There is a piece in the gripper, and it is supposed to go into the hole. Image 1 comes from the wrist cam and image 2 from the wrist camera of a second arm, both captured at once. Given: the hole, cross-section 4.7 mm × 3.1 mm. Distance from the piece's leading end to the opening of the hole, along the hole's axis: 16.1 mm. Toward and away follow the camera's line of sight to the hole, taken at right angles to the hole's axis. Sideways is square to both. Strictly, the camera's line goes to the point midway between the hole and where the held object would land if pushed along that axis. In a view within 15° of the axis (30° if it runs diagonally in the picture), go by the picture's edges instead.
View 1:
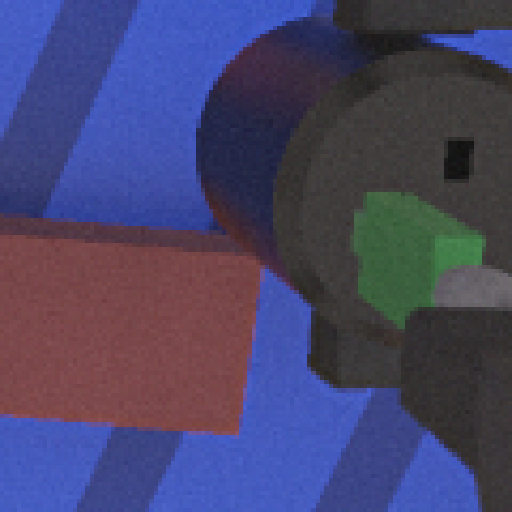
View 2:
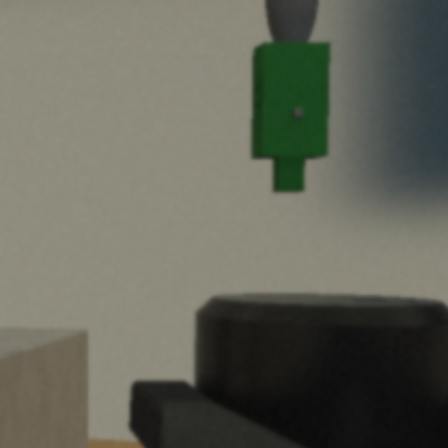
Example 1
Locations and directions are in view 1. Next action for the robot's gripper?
Shift the piece 11.3 mm toward the top of the picture and 12.1 mm away from the viewer. Then guide it straight in.
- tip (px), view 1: [364, 230]
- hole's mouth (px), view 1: [458, 159]
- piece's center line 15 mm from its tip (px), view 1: [420, 269]
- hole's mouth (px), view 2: [367, 299]
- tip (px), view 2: [288, 192]
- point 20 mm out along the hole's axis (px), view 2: [371, 157]
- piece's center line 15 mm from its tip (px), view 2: [290, 96]
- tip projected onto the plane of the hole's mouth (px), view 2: [285, 293]
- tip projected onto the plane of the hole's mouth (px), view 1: [312, 195]
